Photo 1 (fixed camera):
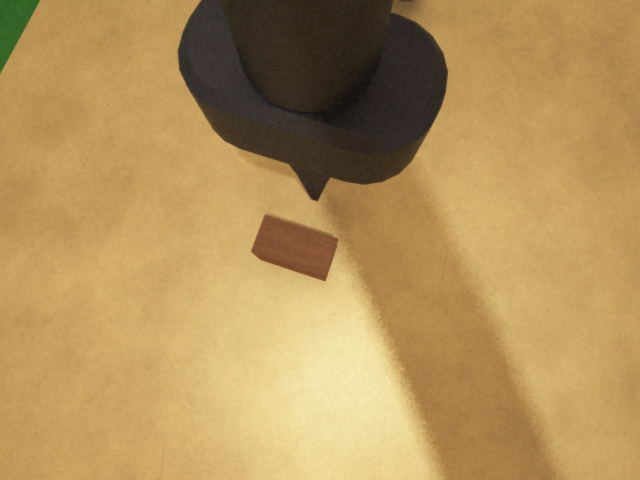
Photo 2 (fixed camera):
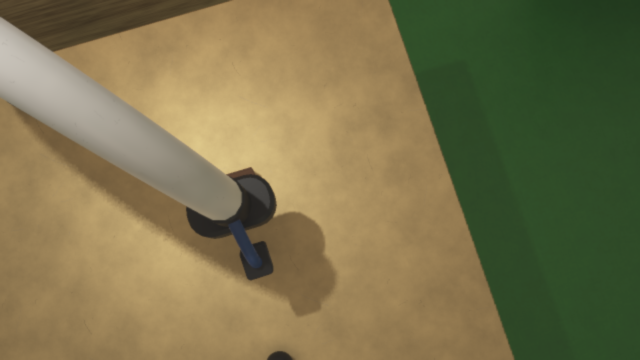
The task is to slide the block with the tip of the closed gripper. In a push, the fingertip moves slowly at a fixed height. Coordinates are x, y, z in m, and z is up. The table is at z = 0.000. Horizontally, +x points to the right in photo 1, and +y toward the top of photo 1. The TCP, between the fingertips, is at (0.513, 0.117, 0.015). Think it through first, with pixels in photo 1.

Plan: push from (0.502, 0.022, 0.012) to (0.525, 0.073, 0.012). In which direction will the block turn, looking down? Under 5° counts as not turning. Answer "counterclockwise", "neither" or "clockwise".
Center of mass: (296, 249)
Path: (301, 317) to (333, 247)
Looking along the push, its line passes 0.023 m right of the center of mass.
Pushing on the right turns it counterclockwise.
Answer: counterclockwise
